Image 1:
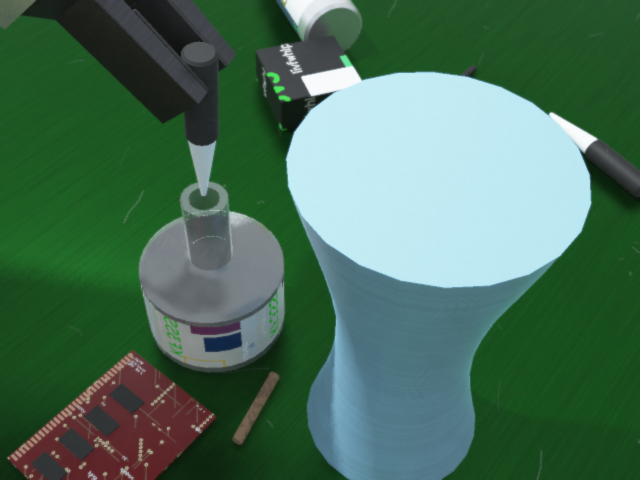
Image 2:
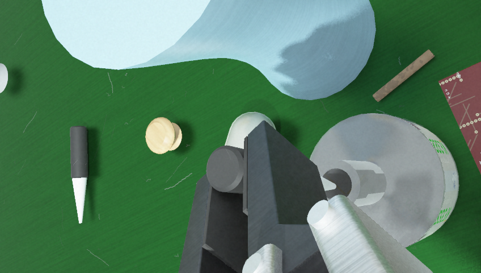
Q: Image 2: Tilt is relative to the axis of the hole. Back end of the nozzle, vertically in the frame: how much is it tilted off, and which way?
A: 5°, up
